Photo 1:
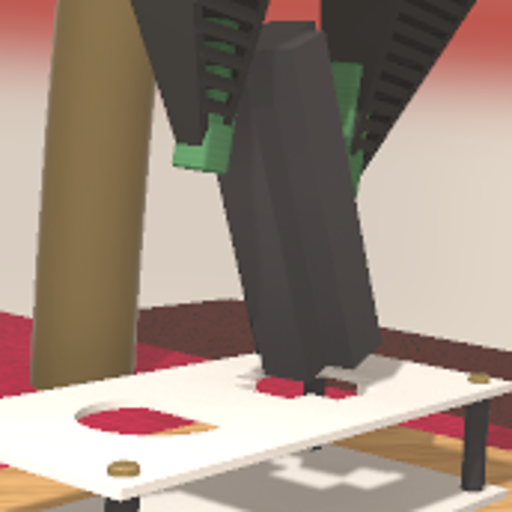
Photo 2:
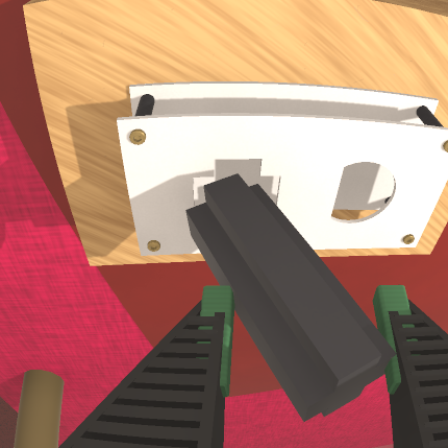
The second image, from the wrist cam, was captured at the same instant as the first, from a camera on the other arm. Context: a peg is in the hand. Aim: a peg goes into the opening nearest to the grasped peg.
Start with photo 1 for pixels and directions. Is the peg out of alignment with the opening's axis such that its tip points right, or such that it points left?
Right

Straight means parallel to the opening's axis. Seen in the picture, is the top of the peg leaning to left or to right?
left

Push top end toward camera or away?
away

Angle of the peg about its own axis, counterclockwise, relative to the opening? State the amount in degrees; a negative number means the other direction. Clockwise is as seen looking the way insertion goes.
5.6

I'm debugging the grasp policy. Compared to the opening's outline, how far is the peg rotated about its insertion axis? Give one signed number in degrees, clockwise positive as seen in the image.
-5.6°

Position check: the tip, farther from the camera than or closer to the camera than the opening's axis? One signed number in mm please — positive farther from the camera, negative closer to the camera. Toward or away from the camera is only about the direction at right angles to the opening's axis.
3.7
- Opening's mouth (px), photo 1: (307, 382)
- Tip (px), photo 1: (319, 349)
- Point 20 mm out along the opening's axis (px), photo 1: (312, 284)
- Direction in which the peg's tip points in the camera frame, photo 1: [0.14, 0.93, 0.34]
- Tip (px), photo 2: (224, 209)
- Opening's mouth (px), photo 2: (236, 194)
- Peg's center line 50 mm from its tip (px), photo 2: (312, 335)
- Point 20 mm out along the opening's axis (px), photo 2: (241, 239)
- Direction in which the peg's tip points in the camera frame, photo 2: [-0.49, -0.70, 0.52]
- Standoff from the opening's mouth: 6.2 mm
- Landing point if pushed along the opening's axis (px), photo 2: (223, 196)
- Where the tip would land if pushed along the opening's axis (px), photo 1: (317, 379)

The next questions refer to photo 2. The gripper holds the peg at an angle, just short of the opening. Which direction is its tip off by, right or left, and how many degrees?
Left, 21.9 degrees

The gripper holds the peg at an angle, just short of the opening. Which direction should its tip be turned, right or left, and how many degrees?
Right, 21.9 degrees
